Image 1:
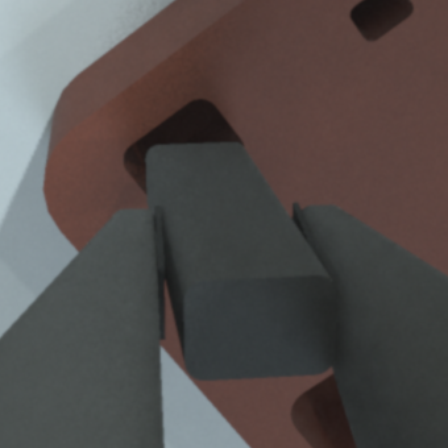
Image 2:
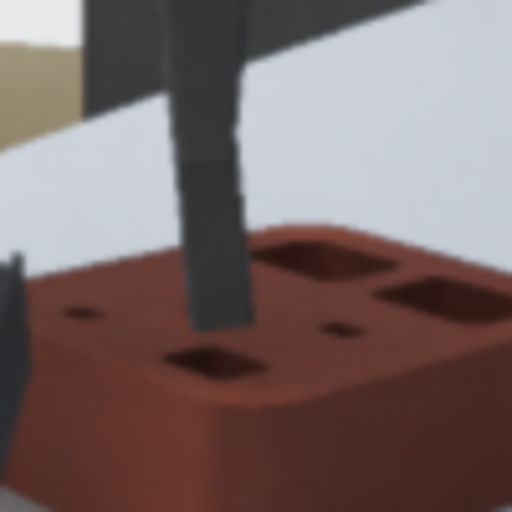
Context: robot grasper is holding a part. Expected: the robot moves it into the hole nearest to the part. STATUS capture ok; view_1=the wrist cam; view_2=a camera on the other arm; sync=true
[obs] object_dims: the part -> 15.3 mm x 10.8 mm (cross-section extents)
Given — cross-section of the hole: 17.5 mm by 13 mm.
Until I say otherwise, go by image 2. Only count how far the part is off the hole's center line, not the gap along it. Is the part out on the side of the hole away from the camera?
Yes
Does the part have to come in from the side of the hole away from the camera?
Yes
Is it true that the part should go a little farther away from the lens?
No
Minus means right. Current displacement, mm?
-1 mm
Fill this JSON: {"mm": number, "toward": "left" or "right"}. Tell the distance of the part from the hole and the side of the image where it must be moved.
{"mm": 1, "toward": "left"}
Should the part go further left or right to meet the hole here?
left
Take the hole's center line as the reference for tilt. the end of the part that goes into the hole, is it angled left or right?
right
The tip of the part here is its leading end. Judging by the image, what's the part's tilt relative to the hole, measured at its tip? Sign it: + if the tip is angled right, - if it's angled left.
6°
